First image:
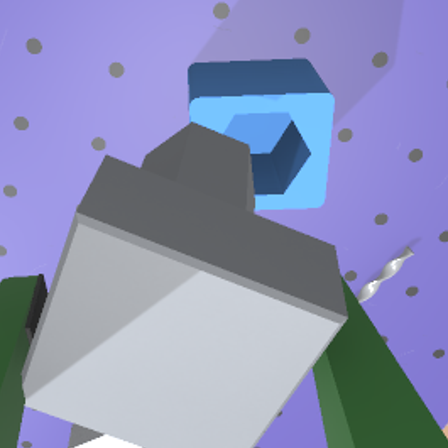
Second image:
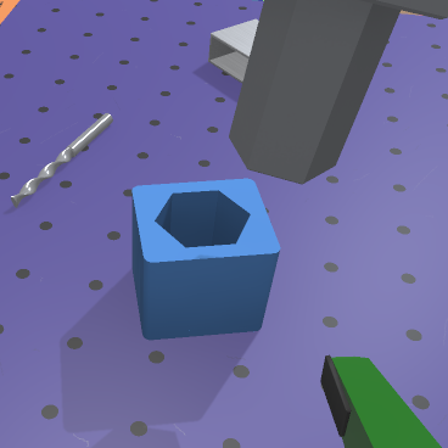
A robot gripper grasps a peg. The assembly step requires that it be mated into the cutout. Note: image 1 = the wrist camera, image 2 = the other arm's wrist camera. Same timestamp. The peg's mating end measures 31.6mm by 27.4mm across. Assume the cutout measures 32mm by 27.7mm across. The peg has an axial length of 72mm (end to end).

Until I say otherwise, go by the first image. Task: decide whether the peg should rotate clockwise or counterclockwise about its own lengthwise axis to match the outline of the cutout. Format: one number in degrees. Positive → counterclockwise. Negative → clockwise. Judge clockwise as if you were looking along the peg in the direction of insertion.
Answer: 23
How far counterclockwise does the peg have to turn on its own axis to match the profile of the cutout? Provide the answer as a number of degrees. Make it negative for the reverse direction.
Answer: 23
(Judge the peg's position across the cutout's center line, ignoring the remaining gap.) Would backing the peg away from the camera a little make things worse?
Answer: No
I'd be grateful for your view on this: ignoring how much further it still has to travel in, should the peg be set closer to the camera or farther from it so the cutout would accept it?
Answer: farther
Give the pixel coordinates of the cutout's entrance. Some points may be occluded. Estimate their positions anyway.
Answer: [260, 155]
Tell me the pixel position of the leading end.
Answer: [201, 176]
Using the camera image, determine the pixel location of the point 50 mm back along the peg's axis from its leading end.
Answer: [178, 288]
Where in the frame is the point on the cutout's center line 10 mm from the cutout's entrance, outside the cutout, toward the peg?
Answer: [264, 169]
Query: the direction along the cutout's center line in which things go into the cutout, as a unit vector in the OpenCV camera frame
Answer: [0.00, -0.52, 0.85]
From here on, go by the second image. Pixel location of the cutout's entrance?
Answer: [202, 217]
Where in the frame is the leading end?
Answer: [280, 153]
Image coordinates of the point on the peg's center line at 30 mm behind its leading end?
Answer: [315, 49]
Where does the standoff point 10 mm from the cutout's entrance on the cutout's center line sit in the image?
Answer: [205, 192]
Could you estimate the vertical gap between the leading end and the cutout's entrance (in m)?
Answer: 0.0276 m
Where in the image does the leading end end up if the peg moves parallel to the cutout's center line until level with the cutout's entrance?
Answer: [265, 227]
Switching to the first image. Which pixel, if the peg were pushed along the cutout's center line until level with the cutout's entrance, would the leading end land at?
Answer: [198, 136]
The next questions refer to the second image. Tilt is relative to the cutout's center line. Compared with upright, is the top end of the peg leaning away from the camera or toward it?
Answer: away
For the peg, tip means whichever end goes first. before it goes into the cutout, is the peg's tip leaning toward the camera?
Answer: yes
